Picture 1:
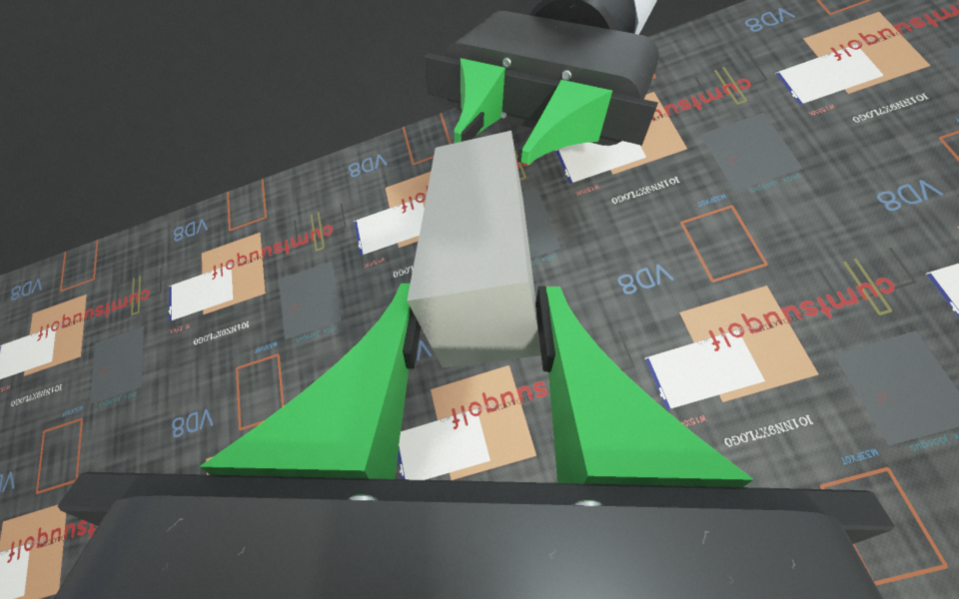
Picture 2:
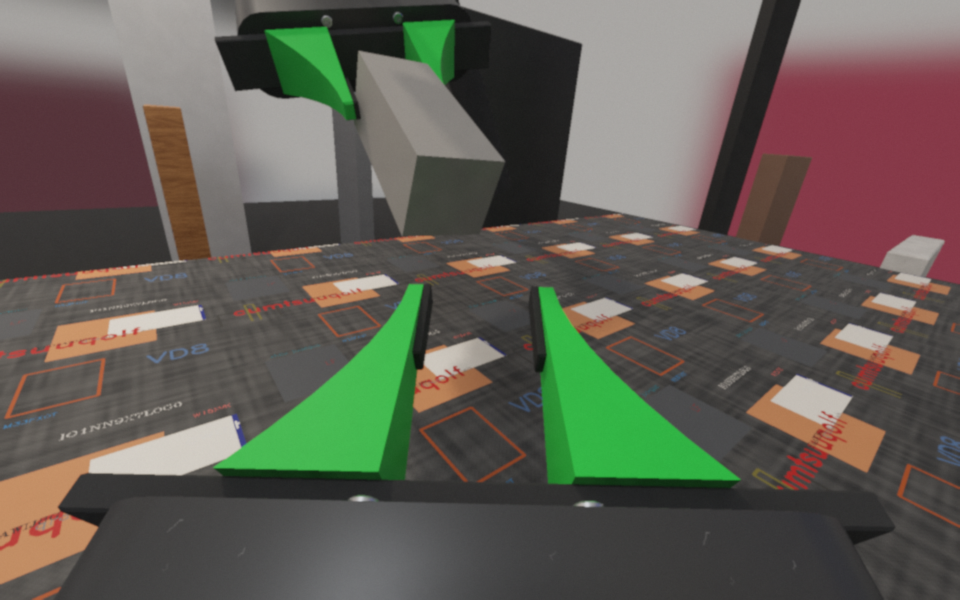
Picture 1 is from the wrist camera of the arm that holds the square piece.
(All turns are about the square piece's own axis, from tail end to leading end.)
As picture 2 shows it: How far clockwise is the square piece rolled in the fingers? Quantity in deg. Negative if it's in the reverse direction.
14
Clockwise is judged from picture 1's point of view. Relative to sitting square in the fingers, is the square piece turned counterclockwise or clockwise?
Counterclockwise
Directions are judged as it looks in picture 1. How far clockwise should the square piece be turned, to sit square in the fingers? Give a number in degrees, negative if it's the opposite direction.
14
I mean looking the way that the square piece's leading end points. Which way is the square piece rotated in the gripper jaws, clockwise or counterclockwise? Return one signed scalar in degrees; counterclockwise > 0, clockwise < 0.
14
